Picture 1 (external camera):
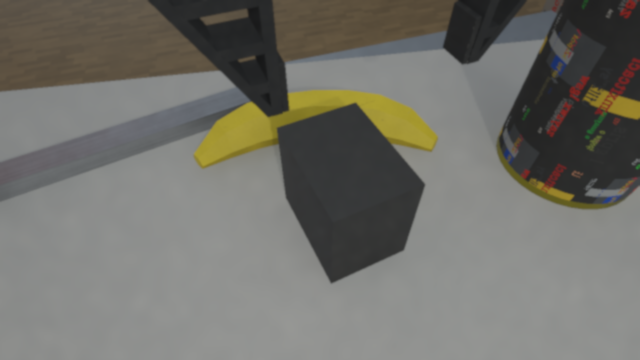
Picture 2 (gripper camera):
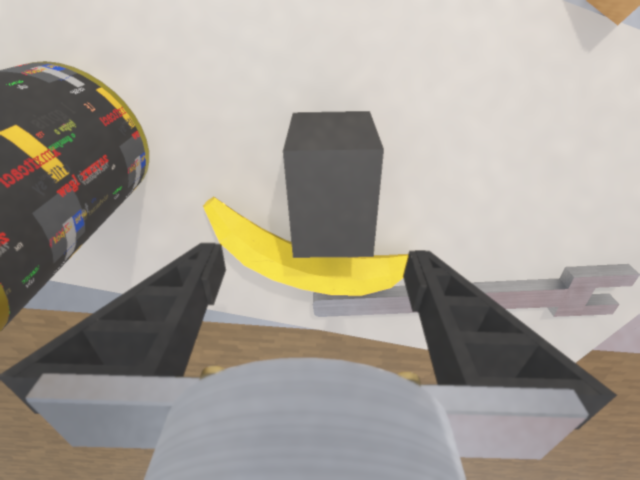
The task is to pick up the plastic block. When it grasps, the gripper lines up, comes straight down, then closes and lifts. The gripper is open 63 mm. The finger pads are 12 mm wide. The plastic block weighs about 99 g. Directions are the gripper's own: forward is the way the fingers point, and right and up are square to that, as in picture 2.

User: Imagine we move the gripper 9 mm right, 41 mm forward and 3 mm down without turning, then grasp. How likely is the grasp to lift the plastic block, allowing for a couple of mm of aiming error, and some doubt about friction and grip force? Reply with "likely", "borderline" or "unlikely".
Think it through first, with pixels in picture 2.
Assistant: Open fingertips: (266, 204) and (405, 209)
Their height above the table: 47 mm
Way in: clear.
The fingers overlap it by 4 mm from their tips.
Width at the pads: 39 mm
Once gripped, the pads press on it head-on.
Weight: about 99 g
Center of mass: (332, 182), 1 mm horizontally from the middle of where it's gripped
The pads can hold that.
Answer: likely

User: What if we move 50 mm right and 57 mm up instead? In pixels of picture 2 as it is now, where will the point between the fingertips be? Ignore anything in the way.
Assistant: (524, 92)

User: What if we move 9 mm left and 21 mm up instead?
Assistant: (287, 206)
